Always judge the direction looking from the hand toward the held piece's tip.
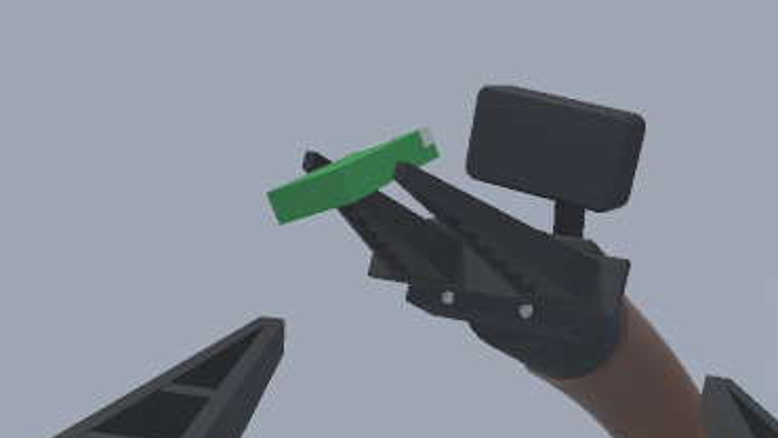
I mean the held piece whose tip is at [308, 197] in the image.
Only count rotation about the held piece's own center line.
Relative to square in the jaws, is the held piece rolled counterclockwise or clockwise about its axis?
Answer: clockwise
